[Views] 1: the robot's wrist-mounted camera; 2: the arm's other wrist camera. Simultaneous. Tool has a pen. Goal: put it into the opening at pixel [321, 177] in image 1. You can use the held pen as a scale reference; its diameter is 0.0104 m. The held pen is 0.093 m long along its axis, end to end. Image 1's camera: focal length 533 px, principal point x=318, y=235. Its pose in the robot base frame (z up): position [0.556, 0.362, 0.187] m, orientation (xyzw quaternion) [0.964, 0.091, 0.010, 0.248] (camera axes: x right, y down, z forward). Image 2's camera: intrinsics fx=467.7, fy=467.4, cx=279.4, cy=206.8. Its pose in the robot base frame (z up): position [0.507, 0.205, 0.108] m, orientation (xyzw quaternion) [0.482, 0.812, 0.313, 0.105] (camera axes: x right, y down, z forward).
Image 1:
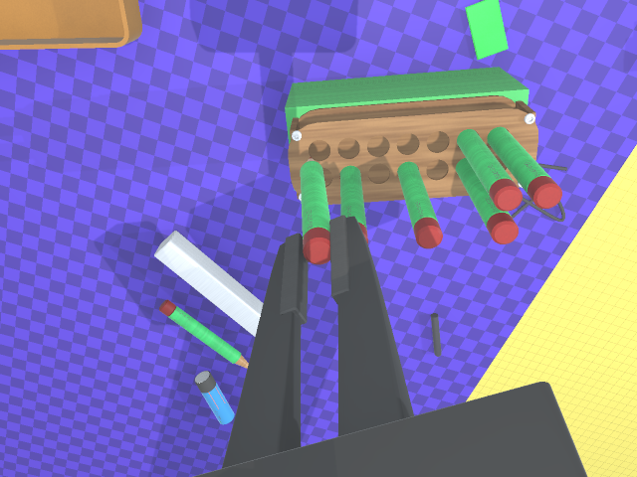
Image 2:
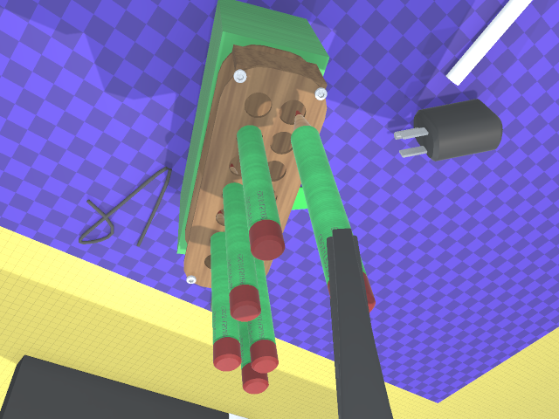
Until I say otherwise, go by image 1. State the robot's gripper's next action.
Tilt the pen's back end 4° left, pivoting on its leading end. Shift the pen 6.4 mm right and 12.9 mm to the far side. Then push it straight in.
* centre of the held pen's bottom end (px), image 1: x=310, y=158
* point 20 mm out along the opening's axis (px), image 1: x=321, y=194
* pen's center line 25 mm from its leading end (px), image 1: x=312, y=177
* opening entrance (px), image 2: x=258, y=105
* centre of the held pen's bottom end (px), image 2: x=297, y=111
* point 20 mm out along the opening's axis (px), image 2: x=263, y=129
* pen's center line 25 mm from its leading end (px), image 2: x=308, y=148
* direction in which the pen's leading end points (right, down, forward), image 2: [-0.12, -0.66, 0.74]
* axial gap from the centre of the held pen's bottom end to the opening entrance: 7.9 mm
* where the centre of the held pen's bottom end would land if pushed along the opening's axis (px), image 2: x=294, y=102
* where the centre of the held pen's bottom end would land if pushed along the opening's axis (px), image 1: x=311, y=152
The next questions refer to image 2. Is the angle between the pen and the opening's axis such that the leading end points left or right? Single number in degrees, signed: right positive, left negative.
1
